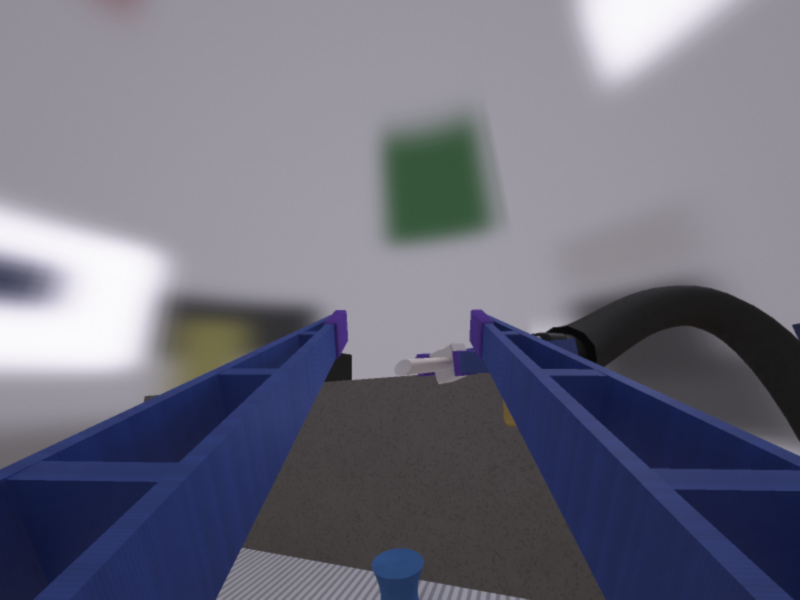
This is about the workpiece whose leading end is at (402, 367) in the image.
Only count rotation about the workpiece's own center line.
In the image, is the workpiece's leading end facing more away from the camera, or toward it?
Toward
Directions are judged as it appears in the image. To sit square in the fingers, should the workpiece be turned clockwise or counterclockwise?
Clockwise
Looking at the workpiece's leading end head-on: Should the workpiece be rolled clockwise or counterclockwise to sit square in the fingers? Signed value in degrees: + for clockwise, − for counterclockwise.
18
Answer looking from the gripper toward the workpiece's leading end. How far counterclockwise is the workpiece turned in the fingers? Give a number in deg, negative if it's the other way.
-18
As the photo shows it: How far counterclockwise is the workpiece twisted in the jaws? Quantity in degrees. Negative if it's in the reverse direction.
18
